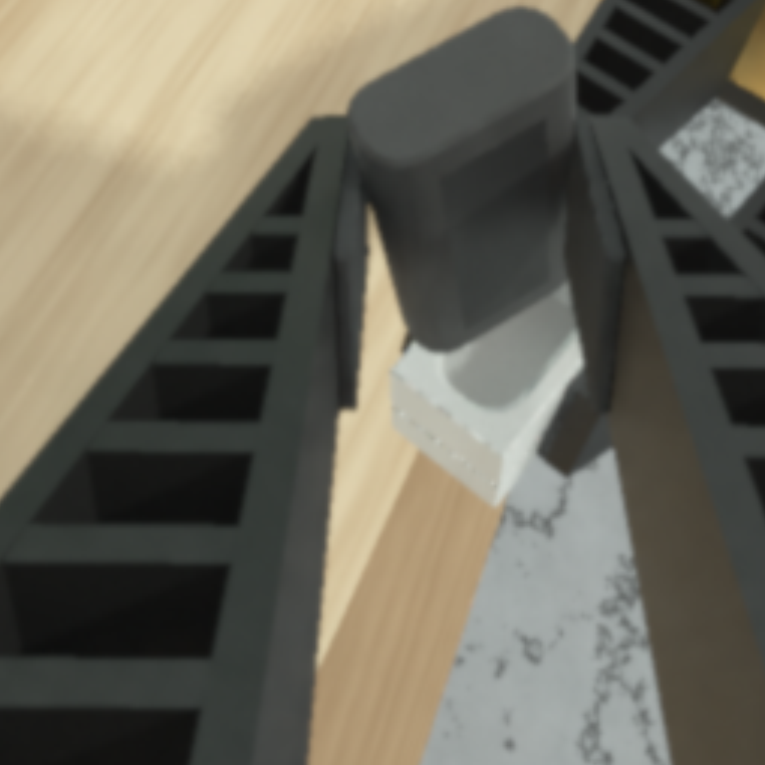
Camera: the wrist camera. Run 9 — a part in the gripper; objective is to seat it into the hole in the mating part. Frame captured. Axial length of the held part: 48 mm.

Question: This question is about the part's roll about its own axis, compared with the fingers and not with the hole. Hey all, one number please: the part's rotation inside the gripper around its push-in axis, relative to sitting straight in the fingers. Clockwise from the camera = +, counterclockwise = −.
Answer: -31°

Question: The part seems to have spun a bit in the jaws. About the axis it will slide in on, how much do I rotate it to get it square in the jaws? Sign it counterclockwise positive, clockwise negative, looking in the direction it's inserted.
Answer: -31°

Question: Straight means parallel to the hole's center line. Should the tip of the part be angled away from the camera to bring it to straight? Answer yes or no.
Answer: no

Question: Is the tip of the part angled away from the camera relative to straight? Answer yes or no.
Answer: yes

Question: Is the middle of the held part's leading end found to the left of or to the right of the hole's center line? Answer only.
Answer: Left

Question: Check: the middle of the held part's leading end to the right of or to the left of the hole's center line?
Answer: Left

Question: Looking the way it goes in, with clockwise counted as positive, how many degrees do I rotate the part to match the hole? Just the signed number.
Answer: -20
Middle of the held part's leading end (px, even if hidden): [486, 289]
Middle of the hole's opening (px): [517, 327]
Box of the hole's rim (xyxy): [442, 255, 590, 404]
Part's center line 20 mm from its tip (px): [477, 217]
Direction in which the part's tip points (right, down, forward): [0.10, 0.48, 0.87]
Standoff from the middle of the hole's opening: 10.2 mm
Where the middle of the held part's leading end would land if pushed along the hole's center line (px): [482, 321]
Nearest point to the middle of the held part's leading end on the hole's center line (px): [523, 295]
